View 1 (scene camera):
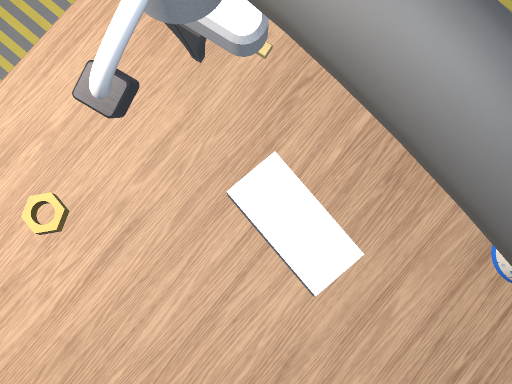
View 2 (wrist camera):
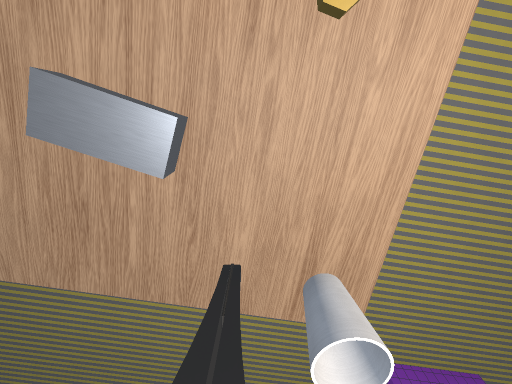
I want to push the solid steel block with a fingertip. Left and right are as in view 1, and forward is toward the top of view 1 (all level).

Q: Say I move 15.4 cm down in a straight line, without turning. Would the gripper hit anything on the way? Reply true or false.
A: false
